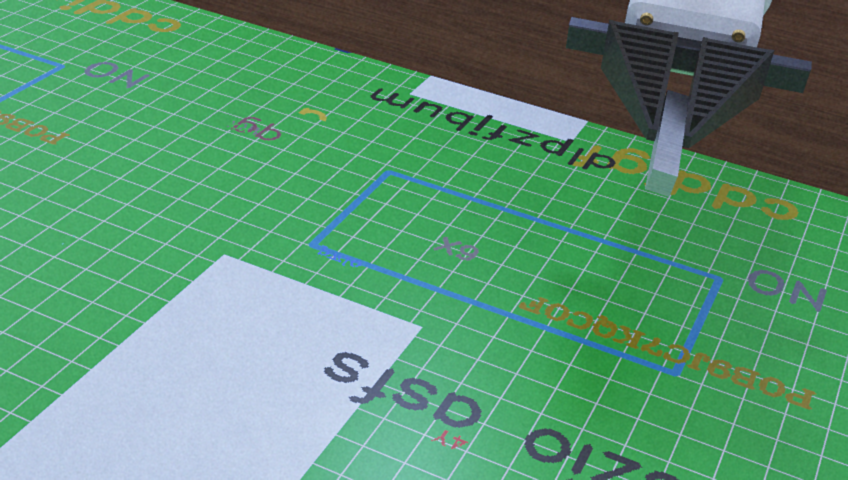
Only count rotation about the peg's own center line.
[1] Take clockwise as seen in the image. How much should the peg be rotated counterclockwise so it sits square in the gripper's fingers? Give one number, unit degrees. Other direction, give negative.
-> 6.9
